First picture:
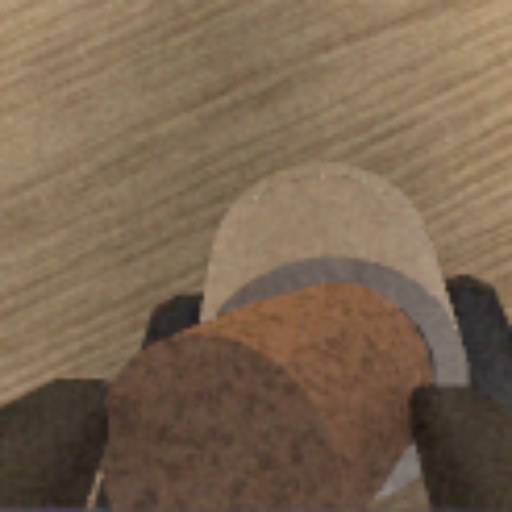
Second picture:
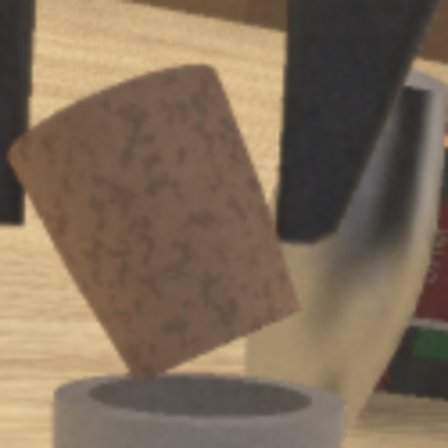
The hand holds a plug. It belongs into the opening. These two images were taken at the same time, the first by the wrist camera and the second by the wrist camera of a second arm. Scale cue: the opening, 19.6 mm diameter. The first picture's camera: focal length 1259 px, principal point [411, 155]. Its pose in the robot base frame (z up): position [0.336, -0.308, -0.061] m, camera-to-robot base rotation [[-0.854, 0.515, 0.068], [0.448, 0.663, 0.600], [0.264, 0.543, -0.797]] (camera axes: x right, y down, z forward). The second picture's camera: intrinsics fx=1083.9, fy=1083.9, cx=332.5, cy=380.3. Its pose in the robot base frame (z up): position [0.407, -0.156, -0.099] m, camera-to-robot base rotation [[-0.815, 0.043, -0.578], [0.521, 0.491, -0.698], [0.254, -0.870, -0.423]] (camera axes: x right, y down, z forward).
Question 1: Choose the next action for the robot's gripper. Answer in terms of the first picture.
Tilt the plug's rear end 27° right and 9° away from the camera, pivoting on its leading end. Shift the plug 2 mm left and 3 mm away from the camera. Then push it straight in.
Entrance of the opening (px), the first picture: [331, 386]
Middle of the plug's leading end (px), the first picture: [346, 371]
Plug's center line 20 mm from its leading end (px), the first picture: [233, 455]
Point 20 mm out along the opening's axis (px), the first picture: [339, 505]
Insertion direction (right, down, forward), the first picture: [-0.09, -0.28, 0.95]
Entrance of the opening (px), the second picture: [201, 395]
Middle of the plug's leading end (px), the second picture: [219, 346]
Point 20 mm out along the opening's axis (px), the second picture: [211, 165]
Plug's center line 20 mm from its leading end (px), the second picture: [126, 143]
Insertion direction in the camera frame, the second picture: [-0.06, 0.99, 0.16]
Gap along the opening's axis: 4 mm
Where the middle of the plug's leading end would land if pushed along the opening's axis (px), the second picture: [217, 389]
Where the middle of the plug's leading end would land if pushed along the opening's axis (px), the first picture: [344, 352]
